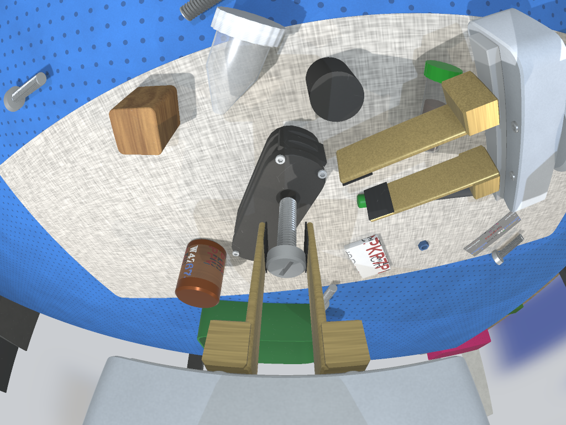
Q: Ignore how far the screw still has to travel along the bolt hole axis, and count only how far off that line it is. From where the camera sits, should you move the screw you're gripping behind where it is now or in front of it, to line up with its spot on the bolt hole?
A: In front
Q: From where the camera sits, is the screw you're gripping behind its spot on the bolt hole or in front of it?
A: Behind
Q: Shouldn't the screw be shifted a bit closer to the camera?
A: Yes
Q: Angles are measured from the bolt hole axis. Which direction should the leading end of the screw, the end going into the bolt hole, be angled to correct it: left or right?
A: left
